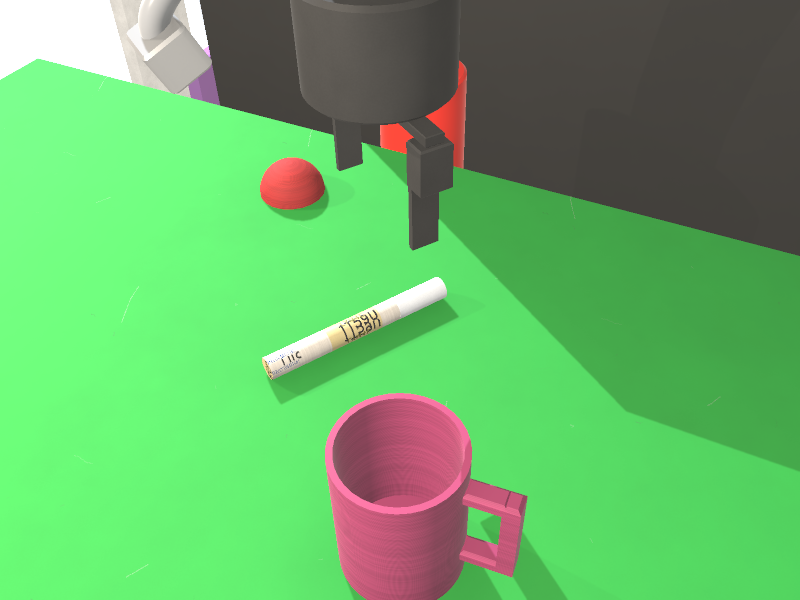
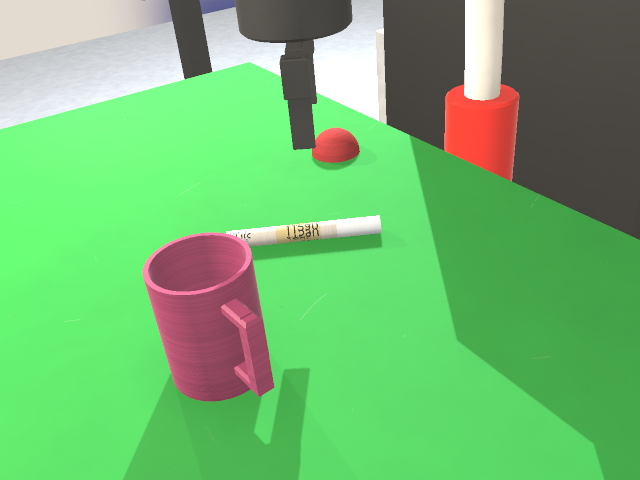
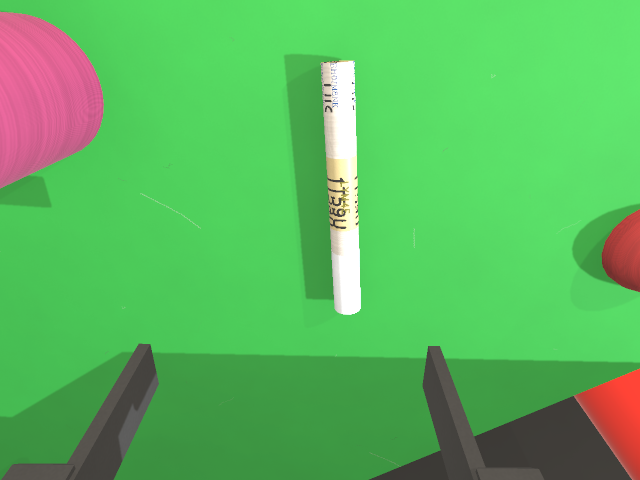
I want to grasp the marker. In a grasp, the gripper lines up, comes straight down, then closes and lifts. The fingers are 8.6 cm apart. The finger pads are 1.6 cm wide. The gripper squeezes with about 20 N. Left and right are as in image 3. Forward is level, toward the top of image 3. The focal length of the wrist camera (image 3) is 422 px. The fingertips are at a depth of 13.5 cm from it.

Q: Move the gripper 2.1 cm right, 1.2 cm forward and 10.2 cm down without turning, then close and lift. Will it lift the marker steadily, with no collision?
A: No.

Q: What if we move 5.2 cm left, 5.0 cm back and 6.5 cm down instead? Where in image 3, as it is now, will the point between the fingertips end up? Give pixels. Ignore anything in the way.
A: [200, 349]

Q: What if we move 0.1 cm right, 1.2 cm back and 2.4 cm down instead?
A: [299, 343]
